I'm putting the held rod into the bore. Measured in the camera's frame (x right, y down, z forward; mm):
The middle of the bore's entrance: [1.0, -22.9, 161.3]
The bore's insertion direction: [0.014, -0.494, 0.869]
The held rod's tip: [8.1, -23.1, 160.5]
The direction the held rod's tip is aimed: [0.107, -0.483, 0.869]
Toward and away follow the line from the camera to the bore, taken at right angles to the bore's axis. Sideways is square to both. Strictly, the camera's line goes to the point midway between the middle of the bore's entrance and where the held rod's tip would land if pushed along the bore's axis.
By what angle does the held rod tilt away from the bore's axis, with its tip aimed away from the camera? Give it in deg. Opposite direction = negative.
1

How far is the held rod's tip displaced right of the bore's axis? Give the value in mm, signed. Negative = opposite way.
7.2

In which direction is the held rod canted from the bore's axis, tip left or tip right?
Right
